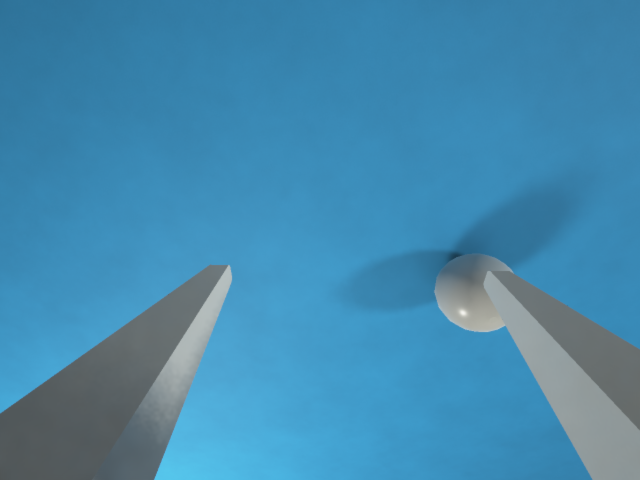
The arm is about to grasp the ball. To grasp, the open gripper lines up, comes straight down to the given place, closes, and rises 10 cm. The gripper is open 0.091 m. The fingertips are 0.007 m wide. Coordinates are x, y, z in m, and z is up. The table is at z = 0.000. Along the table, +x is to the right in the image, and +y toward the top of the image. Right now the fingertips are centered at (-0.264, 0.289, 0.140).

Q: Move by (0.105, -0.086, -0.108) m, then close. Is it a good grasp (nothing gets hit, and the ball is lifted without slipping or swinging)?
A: Yes

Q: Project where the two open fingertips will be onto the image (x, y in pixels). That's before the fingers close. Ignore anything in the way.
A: (414, 282) and (530, 284)

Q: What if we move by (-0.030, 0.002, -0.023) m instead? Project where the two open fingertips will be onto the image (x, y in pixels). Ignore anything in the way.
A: (177, 234) and (390, 238)

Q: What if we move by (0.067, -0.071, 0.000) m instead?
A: (393, 396) and (589, 403)

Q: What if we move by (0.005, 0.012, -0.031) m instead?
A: (260, 206) and (474, 209)

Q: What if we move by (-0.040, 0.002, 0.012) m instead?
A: (100, 287) and (378, 293)

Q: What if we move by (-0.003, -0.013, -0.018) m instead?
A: (240, 270) and (452, 275)

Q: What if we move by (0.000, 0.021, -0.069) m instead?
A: (263, 161) and (438, 163)

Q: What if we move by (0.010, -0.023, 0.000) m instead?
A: (265, 318) and (496, 324)

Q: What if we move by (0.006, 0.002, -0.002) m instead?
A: (247, 264) and (502, 269)
